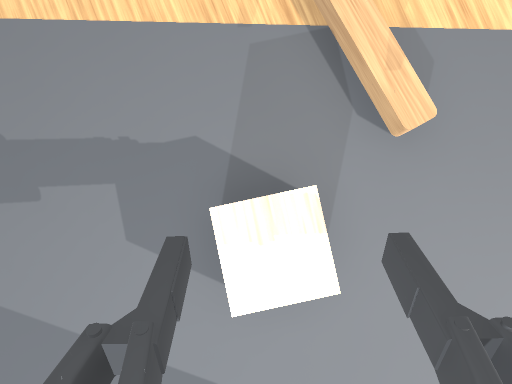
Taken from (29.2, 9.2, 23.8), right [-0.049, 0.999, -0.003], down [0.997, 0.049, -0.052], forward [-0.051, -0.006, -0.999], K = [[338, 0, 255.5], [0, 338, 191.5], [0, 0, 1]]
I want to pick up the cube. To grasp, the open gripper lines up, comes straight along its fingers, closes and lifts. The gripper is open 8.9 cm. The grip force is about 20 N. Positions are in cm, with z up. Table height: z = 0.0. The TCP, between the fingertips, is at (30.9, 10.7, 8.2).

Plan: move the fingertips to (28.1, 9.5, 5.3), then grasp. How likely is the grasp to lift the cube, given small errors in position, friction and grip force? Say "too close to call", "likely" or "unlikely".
too close to call

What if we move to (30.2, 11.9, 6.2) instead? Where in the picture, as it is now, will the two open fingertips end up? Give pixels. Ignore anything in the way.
(221, 234) and (393, 231)

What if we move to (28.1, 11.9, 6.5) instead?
(224, 191) and (398, 189)

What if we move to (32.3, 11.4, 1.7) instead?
(219, 261) and (357, 259)

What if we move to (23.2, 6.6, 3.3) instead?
(146, 111) and (291, 109)

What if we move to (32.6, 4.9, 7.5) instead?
(70, 279) and (257, 276)

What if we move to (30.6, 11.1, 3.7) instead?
(211, 236) and (363, 233)
